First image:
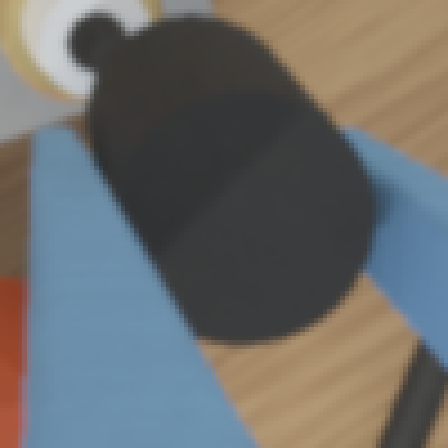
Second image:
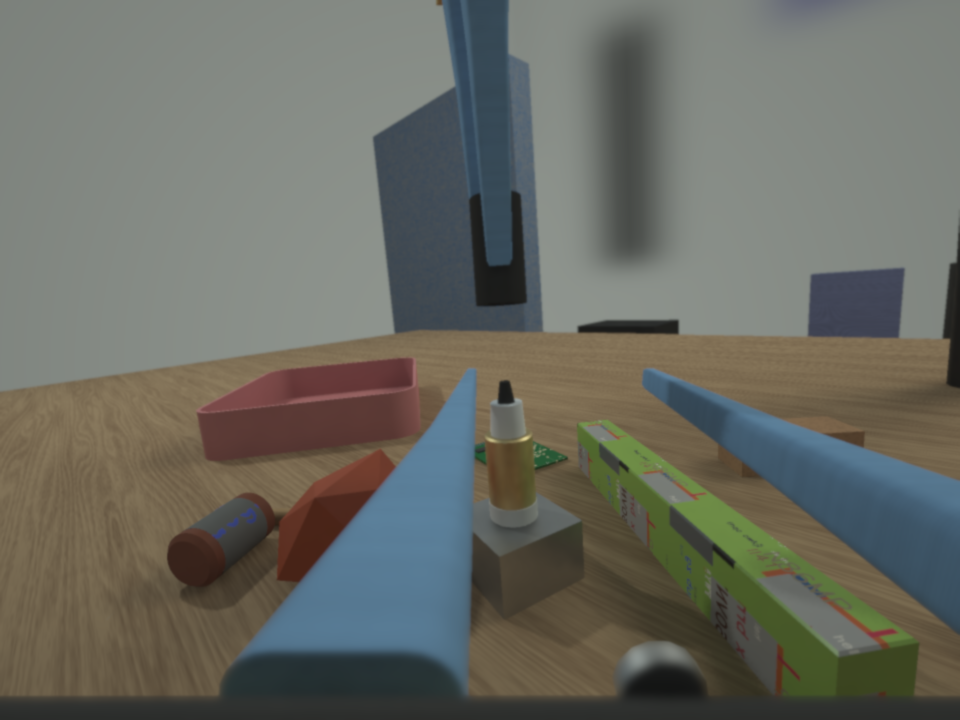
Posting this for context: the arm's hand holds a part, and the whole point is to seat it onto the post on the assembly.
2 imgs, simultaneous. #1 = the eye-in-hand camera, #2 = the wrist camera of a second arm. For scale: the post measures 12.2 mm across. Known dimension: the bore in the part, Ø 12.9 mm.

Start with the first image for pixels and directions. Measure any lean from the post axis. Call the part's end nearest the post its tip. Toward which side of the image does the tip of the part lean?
Right
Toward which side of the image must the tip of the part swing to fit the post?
Left
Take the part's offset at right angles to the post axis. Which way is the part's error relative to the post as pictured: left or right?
Right
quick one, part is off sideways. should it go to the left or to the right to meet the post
to the left
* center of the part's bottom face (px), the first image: x=189, y=116
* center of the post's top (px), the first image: x=108, y=56
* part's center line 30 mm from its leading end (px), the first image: x=235, y=207
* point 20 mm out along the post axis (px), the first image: x=142, y=102
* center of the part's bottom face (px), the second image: x=501, y=304
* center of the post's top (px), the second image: x=504, y=381
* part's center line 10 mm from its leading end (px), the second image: x=499, y=273
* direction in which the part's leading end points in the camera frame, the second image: [0.07, 1.00, 0.07]
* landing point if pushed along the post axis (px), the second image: x=506, y=382
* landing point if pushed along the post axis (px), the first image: x=138, y=54
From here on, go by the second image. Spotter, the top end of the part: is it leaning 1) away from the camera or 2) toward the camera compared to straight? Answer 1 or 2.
1
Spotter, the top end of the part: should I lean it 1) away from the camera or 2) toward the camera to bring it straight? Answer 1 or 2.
2
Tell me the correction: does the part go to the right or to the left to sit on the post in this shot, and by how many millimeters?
To the left, 1 millimeter
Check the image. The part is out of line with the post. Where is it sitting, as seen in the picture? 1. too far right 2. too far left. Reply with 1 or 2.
1
